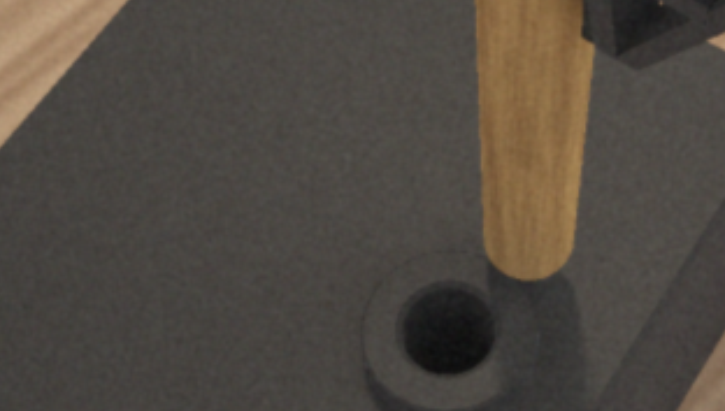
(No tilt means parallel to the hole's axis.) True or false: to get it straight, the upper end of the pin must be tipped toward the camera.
False
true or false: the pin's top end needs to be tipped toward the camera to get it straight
false
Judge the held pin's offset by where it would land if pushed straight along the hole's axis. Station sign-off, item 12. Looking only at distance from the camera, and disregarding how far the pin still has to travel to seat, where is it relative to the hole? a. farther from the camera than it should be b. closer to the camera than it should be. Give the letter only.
a
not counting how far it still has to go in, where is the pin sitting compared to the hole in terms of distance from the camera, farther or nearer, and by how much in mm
farther, 7 mm
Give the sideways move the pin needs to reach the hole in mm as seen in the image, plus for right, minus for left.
-9 mm
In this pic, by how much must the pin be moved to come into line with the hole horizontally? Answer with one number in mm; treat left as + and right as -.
+9 mm
